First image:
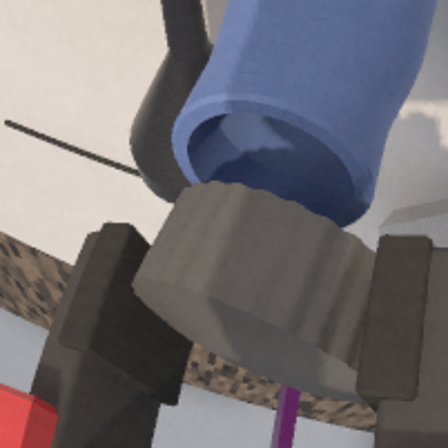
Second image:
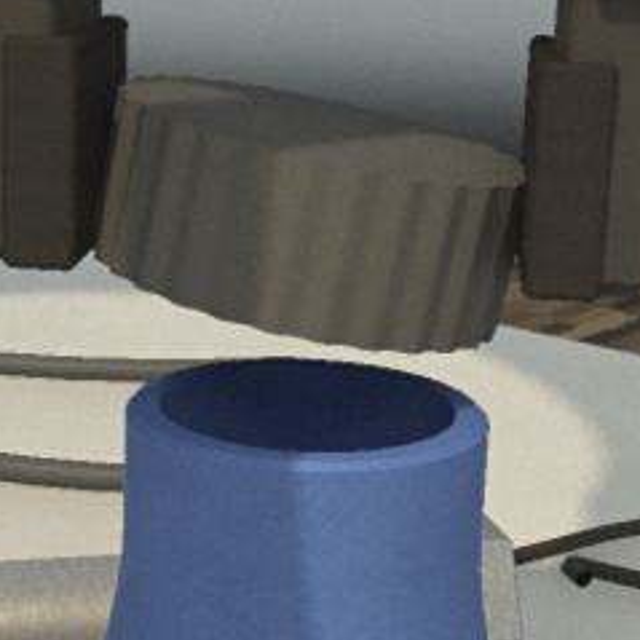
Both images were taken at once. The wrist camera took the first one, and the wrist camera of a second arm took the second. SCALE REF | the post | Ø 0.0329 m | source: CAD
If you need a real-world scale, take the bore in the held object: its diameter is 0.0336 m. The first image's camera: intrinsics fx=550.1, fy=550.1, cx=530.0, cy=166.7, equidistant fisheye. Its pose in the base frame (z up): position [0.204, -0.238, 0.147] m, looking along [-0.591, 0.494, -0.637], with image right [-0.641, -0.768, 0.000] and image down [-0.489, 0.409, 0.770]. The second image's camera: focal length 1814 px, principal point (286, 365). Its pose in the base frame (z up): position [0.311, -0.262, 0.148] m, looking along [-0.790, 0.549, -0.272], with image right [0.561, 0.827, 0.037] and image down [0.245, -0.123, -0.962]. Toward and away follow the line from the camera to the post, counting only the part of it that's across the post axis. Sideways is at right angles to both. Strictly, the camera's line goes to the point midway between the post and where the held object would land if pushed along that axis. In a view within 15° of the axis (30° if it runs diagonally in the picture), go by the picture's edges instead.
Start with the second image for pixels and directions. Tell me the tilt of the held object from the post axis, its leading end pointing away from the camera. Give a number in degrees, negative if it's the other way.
0
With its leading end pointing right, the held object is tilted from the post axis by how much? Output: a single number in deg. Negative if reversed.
-10
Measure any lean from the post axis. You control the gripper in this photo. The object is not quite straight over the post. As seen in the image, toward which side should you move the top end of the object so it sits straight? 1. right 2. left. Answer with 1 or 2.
2
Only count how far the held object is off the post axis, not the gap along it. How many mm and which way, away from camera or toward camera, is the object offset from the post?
9 mm away from the camera.
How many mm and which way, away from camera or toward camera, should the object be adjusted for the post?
9 mm toward the camera.
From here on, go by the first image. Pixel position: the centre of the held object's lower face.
(288, 261)
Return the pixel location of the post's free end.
(268, 176)
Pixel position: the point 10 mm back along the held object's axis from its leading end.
(264, 319)
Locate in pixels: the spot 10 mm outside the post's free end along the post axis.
(249, 233)
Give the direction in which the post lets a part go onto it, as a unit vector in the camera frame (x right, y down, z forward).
[0.00, -0.77, 0.64]
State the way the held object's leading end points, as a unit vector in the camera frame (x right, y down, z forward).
[0.18, -0.76, 0.62]
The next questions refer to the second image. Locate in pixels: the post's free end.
(307, 405)
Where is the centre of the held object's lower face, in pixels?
(293, 283)
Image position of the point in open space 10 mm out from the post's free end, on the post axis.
(312, 297)
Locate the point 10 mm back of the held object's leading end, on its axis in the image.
(316, 180)
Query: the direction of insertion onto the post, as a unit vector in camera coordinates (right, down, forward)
[-0.04, 0.96, 0.27]
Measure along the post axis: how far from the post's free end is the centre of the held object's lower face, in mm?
9 mm
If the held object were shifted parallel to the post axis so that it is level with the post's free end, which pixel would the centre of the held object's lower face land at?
(290, 375)
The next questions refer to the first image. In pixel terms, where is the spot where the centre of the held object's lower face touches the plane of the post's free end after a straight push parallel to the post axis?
(302, 212)
